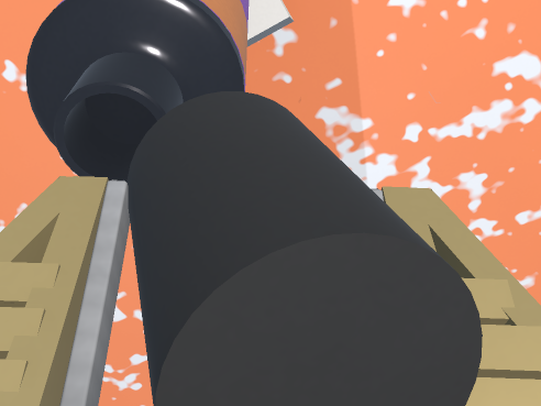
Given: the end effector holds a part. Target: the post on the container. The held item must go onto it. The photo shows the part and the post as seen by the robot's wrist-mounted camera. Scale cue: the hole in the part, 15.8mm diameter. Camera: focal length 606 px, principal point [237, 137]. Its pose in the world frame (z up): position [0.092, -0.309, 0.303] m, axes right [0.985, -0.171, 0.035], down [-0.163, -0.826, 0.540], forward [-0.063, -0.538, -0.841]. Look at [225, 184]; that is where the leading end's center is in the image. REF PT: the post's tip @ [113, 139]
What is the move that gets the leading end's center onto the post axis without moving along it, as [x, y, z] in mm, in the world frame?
[-13.9, 2.4, -0.9]
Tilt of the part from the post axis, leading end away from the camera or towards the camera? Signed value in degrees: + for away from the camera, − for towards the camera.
11
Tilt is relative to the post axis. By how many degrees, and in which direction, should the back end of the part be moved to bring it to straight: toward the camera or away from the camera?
11°, away from the camera
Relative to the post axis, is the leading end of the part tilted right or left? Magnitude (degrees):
Left, 12°
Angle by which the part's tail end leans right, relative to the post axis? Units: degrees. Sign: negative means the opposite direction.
12
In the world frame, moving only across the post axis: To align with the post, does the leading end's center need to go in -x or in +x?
-x
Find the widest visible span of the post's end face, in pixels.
123 px
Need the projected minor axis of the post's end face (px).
105 px
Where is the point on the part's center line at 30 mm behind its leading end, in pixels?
[324, 381]
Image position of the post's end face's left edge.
[53, 123]
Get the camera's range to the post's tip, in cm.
7.6 cm
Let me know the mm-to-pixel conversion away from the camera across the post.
7.2
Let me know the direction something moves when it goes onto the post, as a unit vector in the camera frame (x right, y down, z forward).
[0.03, -0.45, 0.89]
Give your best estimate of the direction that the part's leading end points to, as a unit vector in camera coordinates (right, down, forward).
[-0.22, -0.33, 0.92]
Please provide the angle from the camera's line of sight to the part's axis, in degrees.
27°
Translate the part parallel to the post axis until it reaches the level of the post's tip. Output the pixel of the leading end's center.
[229, 141]
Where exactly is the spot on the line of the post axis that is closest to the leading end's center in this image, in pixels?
[93, 182]
